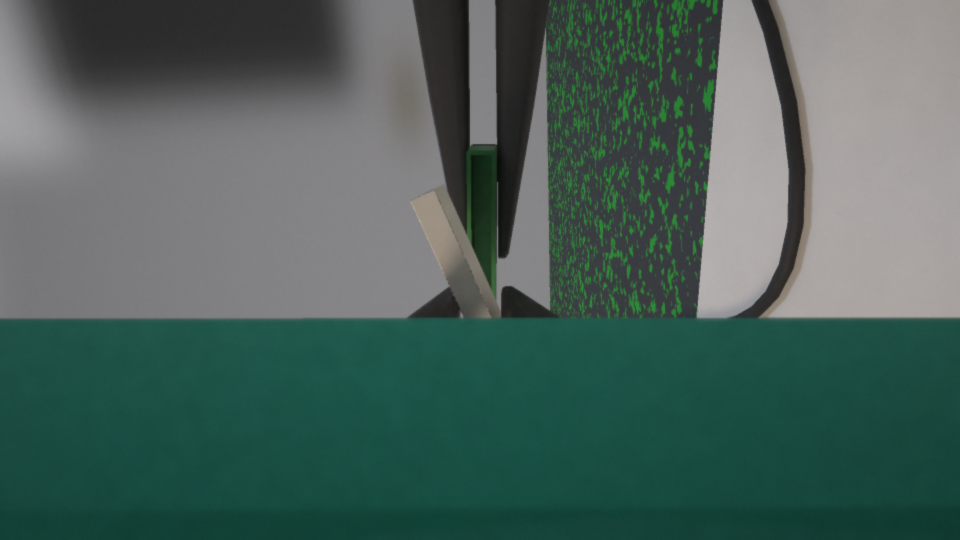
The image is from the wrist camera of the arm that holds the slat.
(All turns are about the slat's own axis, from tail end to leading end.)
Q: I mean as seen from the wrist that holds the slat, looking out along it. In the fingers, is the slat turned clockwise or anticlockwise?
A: Anticlockwise

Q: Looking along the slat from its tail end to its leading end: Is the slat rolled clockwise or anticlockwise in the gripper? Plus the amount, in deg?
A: Anticlockwise, 24 degrees

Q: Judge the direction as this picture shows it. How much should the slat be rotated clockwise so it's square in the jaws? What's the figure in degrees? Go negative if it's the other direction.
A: 24

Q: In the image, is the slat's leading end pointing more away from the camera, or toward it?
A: Away

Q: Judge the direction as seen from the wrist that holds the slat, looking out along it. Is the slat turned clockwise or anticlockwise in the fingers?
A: Anticlockwise
